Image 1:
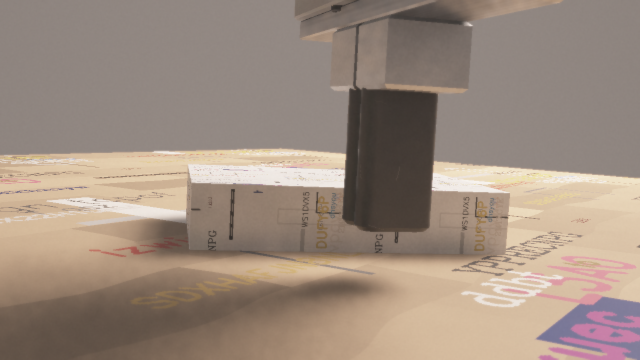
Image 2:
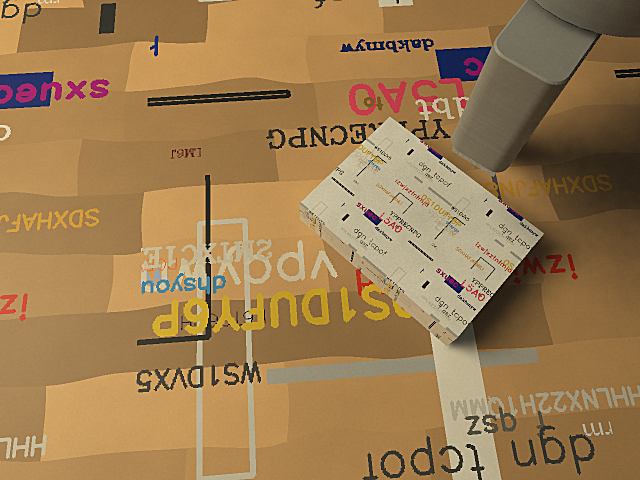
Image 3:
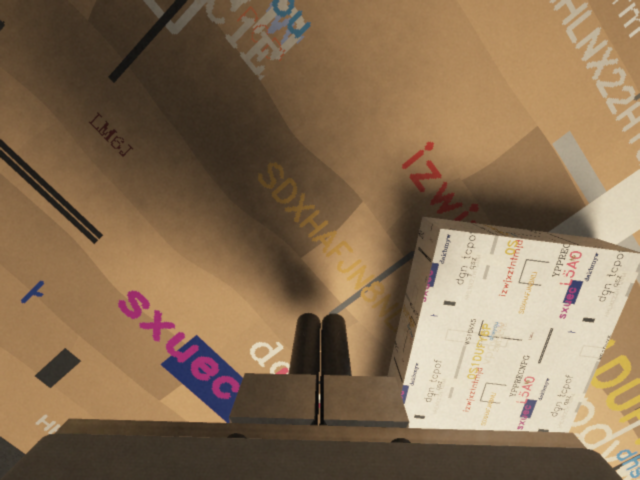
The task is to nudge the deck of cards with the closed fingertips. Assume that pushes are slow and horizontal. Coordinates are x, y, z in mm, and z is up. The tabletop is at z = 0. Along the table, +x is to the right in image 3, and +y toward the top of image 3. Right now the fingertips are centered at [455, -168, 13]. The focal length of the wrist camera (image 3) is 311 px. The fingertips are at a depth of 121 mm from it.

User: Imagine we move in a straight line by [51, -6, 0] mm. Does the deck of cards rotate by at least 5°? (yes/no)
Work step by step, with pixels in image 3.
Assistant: The push goes from [320, 334] to [451, 347].
In image 3, it goes mostly right.
The center of mass is at [488, 350]. Projected to the push's height, it's at [493, 355].
The push's line passes through the center of mass.
Pushing right, through the center of mass, slides it with almost no turn.
Answer: no

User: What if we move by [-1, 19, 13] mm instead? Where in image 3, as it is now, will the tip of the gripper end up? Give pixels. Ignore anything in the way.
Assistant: [318, 306]

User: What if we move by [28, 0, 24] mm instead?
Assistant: [408, 378]

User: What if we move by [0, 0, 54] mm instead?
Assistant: [318, 472]
